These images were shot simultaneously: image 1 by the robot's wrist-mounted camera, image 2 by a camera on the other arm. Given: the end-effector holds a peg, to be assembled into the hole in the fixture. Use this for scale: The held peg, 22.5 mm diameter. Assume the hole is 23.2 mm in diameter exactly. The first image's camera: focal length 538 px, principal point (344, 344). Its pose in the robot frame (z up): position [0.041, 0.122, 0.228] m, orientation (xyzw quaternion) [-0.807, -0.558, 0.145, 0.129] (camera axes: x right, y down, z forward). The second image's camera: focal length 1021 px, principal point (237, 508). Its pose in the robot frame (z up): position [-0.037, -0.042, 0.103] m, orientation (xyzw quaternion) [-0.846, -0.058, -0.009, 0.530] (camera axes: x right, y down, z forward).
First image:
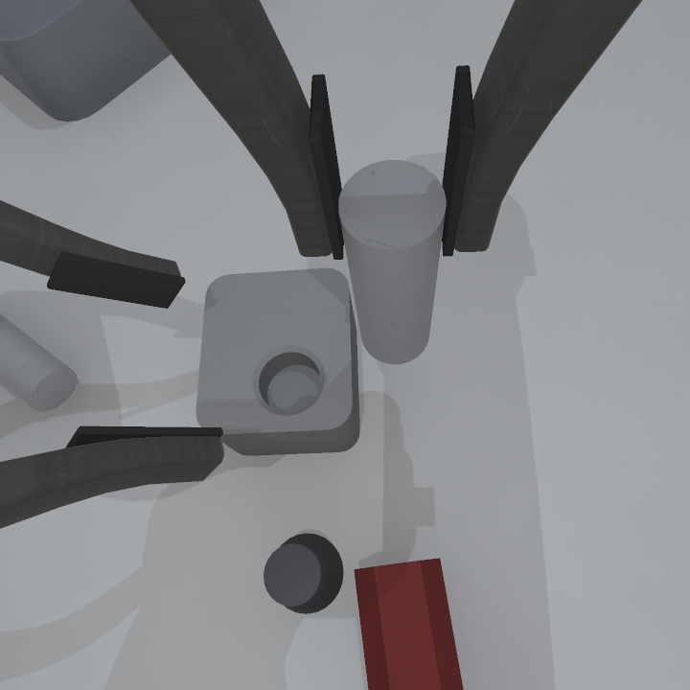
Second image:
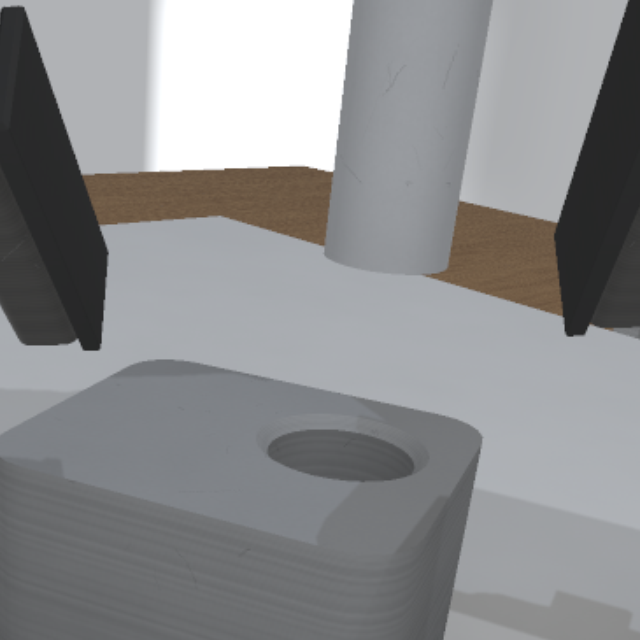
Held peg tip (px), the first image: (395, 332)
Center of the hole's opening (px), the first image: (288, 379)
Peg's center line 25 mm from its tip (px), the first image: (394, 298)
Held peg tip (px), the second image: (385, 259)
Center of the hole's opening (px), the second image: (342, 445)
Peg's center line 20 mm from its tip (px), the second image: (401, 144)
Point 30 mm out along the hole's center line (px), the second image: (367, 252)
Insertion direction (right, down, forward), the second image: [-0.08, 0.90, 0.44]
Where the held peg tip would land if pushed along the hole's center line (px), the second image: (369, 370)
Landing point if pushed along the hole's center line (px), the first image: (395, 355)

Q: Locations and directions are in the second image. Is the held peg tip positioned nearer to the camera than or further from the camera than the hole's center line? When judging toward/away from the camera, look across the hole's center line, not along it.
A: Further

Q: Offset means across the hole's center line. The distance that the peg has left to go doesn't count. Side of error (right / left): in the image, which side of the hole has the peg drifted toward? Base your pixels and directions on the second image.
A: Right

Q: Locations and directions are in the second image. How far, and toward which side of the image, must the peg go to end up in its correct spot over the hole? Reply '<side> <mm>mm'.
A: left 2.9mm
